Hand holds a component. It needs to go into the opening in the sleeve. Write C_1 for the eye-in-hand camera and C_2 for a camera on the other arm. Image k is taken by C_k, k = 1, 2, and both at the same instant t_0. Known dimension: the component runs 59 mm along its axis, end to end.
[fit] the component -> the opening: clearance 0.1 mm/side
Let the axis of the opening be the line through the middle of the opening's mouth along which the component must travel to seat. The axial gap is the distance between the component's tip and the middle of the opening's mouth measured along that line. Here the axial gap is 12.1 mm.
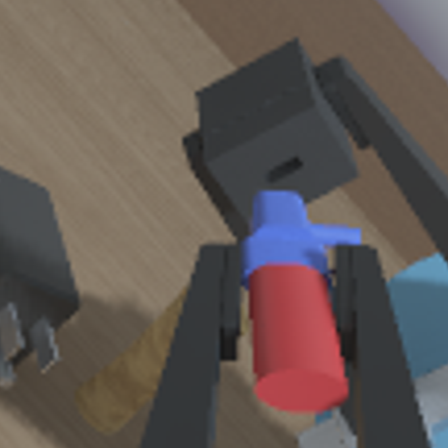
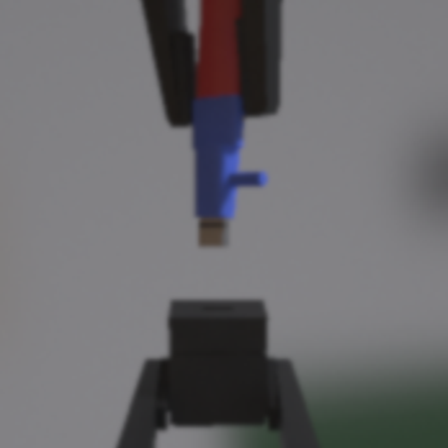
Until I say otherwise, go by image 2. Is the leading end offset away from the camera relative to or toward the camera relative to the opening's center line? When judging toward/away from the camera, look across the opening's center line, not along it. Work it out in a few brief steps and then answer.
Image 2: leading end at (213, 247), opening at (217, 308)
Image 1: leading end at (275, 196), opening at (283, 170)
Let g be the gap along the axis, d the offset away from image 2's camera, and s the offset to the right in image 2
s ≈ -0.8 mm
In image 2 it looks 12.8 mm out along the axis: 0.97 g + 0.24 d = 12.8
In image 1 it looks 3.6 mm out along the axis: 0.55 g - 0.79 d - 0.25 s = 3.6
Solving: g = 12.2 mm, d = 4.2 mm
Final answer: Away

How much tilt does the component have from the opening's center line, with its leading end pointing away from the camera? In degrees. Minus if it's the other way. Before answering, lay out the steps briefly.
If it were straight, the component would be seen about 80° from end-on
It's seen about 93° from end-on
Its back end leans 93 - 80 = 13° away from the camera, so its leading end points toward the camera
Final answer: -13

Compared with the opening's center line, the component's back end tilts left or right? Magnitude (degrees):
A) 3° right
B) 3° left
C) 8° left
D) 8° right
A
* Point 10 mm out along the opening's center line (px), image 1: (291, 205)
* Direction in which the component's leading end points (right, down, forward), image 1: [-0.06, -0.43, 0.90]
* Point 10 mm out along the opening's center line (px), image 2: (217, 260)
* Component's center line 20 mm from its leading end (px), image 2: (216, 149)
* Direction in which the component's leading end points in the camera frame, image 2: [-0.04, 0.99, 0.11]
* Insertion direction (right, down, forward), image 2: [0.00, 0.95, 0.31]
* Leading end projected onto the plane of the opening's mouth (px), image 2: (213, 303)
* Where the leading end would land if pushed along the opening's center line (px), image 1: (266, 154)
